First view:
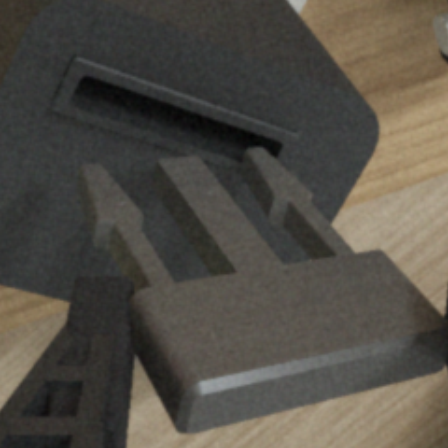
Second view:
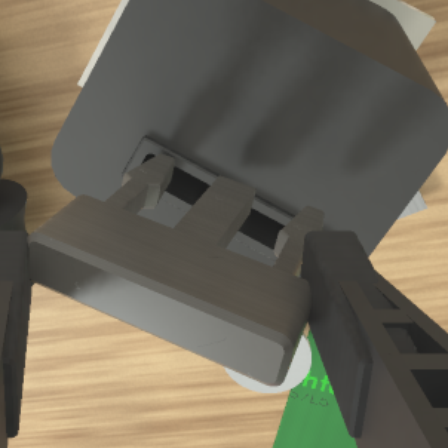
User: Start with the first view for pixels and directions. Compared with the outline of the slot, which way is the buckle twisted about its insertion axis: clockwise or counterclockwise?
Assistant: It's twisted counterclockwise.
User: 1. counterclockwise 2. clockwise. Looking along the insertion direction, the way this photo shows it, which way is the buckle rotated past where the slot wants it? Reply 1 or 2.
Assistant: 1
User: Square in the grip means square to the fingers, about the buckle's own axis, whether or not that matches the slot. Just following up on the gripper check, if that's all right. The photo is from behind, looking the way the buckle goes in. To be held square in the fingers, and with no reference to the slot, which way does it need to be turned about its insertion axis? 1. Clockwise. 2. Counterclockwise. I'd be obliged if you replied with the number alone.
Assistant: 2
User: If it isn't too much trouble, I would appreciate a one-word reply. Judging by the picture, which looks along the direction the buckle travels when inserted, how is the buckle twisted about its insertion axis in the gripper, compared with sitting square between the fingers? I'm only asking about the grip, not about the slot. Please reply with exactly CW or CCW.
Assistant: CW
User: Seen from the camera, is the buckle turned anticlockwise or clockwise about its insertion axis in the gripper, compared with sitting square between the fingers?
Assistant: Clockwise
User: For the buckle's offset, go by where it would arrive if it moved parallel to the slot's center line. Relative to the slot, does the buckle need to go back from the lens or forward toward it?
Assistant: Forward toward the lens, 4.9 mm.
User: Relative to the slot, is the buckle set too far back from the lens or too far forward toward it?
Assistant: Too far back from the lens, 4.9 mm.
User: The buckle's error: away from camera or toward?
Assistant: Away from the camera.
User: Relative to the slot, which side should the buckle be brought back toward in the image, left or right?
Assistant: Right
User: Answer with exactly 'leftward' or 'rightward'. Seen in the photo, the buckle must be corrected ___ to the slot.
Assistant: rightward
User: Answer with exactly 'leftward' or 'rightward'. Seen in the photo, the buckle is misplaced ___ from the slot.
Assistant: leftward
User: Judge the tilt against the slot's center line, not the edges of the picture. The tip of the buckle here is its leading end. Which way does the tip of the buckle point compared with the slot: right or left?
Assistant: Left
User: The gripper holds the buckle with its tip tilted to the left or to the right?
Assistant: The tip is tilted to the left.
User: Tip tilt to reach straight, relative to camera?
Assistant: 8.8° away from the camera.
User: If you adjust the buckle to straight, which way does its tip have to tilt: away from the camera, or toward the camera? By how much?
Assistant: Away from the camera, 8.8 degrees
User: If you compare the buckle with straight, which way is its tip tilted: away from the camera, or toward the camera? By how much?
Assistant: Toward the camera, 8.8 degrees
